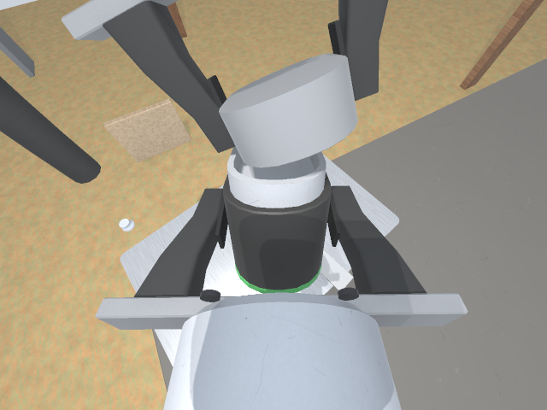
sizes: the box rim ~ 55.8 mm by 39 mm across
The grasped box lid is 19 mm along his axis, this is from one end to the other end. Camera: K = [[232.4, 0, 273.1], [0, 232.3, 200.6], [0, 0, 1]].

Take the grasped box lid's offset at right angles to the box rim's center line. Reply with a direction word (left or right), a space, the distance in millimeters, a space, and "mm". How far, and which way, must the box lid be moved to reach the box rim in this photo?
left 8 mm

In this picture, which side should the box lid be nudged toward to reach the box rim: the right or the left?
It should be nudged toward the left.

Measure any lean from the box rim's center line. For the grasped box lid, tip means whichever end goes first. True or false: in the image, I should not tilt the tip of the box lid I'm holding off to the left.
False
